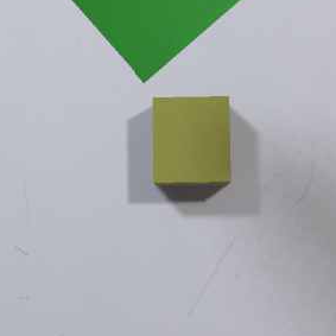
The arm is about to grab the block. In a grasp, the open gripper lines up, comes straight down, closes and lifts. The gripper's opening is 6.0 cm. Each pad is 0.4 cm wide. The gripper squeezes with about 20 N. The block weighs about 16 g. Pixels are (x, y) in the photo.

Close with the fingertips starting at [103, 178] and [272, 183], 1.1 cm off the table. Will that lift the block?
Yes
